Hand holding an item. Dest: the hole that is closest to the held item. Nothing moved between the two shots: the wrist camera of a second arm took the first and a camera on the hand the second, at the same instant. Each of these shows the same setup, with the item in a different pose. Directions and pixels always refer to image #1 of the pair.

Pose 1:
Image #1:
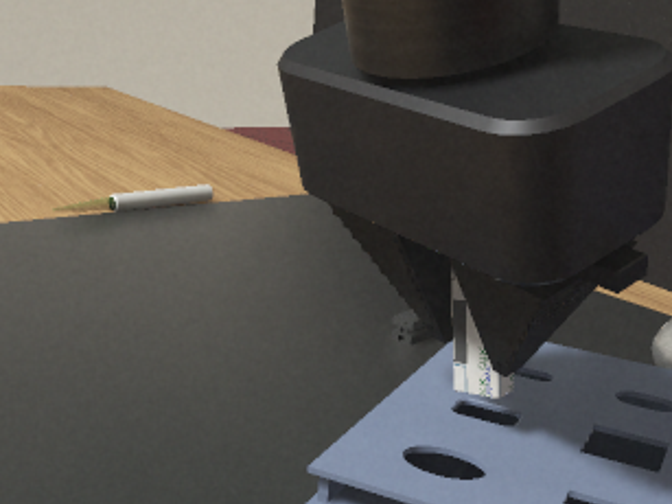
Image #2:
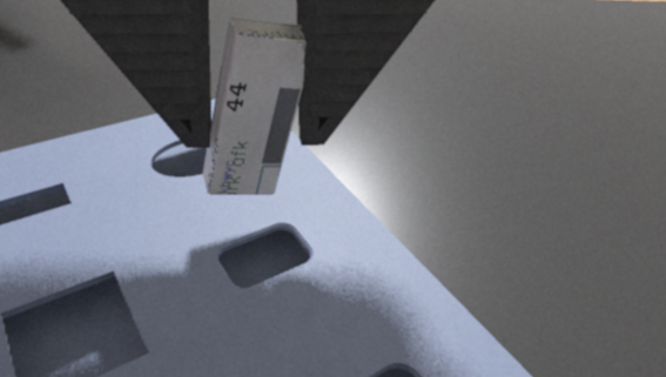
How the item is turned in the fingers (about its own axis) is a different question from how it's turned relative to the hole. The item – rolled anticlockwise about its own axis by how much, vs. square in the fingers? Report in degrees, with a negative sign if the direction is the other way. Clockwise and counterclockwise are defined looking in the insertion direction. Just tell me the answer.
13
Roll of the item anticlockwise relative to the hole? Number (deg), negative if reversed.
-16
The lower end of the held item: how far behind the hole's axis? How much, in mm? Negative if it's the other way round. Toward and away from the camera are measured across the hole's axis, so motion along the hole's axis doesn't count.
-11.9
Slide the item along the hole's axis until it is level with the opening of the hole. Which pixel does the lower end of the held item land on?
[477, 426]
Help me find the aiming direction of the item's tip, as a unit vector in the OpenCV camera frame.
[0.09, 0.92, 0.39]
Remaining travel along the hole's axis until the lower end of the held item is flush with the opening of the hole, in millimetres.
11.8 mm

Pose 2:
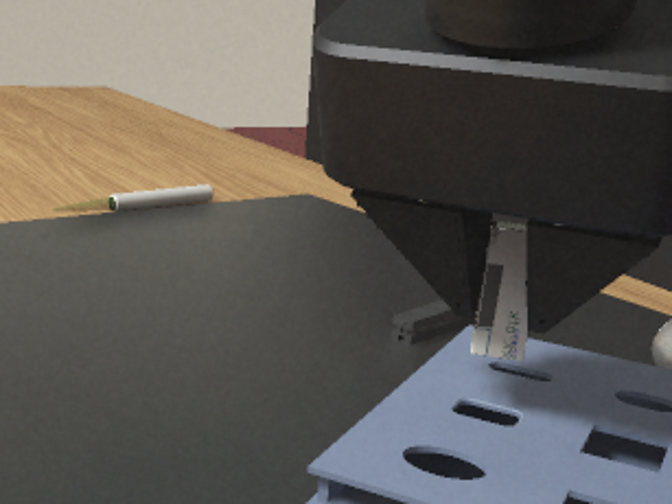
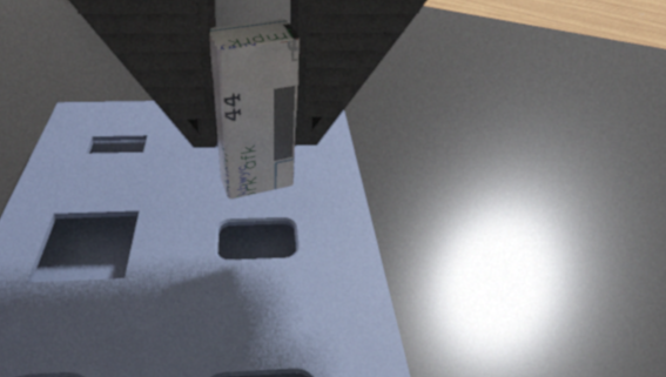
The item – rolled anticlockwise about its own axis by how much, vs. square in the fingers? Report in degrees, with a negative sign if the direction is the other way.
15
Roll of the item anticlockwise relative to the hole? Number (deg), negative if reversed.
15
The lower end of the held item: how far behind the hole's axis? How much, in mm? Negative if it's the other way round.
0.1
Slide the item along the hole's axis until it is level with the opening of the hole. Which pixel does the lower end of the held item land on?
[486, 411]
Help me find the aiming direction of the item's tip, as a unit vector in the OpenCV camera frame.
[-0.07, 0.89, 0.45]
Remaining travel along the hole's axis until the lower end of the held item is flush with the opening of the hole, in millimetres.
19.4 mm

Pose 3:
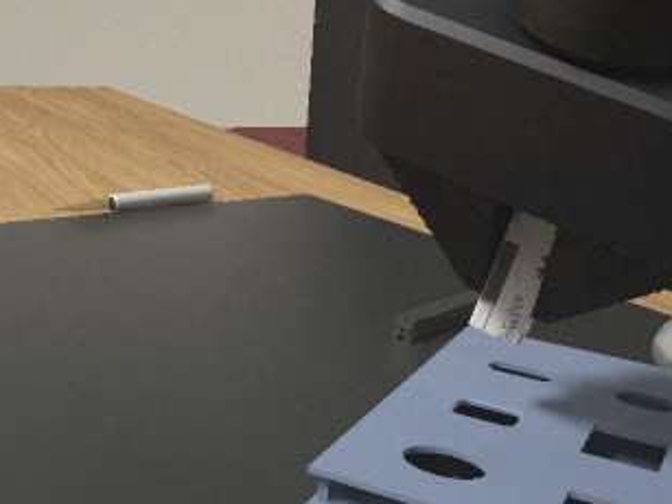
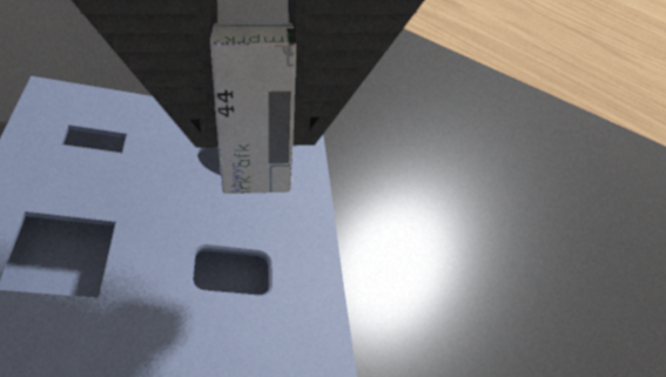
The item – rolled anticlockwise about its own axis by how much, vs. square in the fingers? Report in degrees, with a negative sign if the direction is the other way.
0
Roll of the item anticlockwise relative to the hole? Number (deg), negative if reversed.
0
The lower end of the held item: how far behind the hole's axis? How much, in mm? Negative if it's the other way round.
-5.6
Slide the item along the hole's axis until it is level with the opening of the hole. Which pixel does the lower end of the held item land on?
[481, 418]
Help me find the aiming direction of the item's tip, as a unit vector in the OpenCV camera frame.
[-0.23, 0.76, 0.61]
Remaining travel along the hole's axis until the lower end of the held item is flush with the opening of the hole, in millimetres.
28.2 mm

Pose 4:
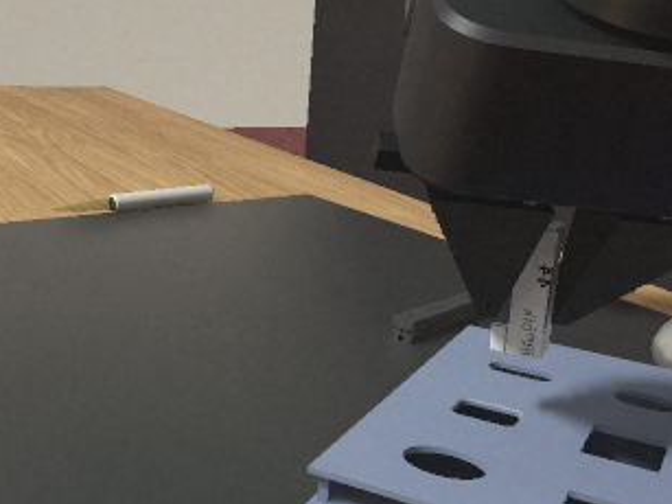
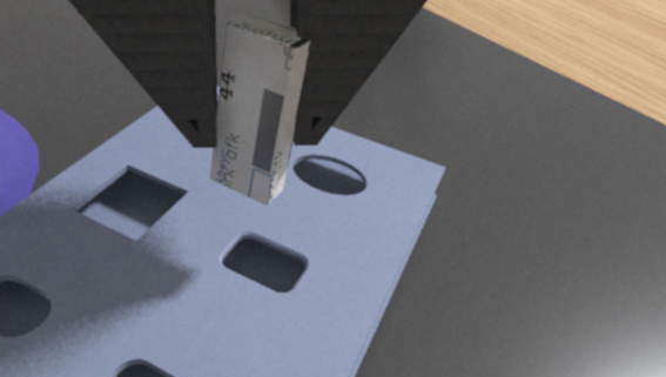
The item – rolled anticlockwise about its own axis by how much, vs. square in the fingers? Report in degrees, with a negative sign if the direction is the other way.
-31
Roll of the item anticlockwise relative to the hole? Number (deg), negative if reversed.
0
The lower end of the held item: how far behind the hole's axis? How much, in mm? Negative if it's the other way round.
-1.8
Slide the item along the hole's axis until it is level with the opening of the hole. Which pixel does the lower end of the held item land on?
[505, 417]
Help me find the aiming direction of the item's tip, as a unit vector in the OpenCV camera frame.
[0.03, 0.85, 0.52]
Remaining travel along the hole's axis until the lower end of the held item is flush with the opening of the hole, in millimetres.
22.4 mm

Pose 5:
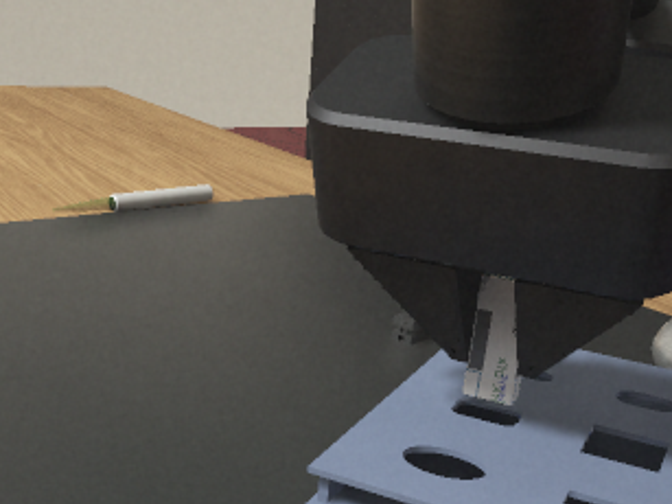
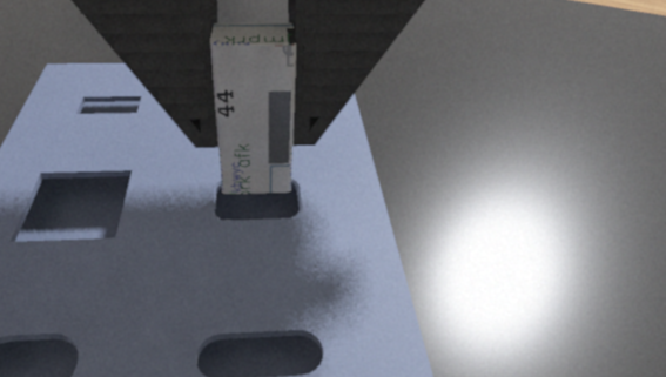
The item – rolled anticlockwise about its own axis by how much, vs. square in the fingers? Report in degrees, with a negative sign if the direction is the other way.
0
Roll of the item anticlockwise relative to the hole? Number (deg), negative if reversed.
0
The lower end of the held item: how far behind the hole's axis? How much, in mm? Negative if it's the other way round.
0.0
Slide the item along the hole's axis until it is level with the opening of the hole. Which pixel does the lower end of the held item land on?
[487, 411]
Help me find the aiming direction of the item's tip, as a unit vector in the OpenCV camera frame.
[-0.06, 0.88, 0.46]
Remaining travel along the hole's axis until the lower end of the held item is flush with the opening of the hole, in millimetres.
5.6 mm

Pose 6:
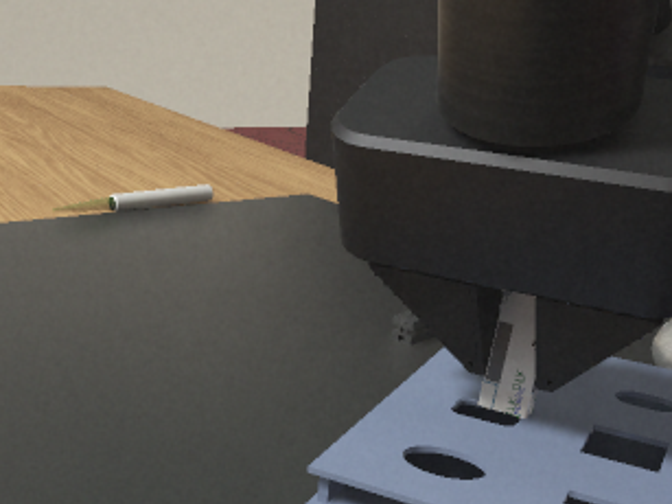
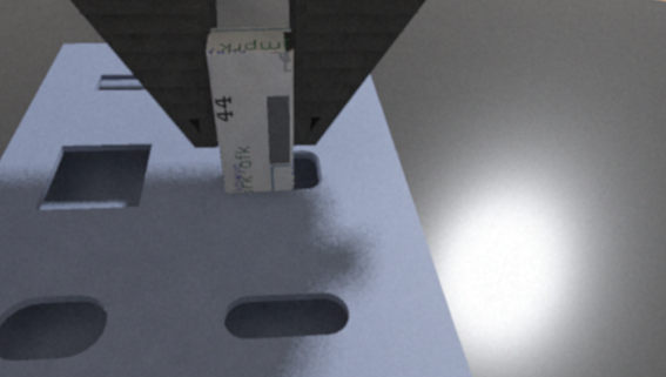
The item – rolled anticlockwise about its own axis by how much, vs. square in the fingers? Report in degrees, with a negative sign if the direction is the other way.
0
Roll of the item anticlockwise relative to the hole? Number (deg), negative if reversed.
0
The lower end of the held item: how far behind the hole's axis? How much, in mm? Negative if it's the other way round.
2.7
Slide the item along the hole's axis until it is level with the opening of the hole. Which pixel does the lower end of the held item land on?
[504, 411]
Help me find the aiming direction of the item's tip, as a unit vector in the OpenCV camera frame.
[-0.13, 0.90, 0.41]
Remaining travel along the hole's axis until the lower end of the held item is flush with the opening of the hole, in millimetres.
0.9 mm
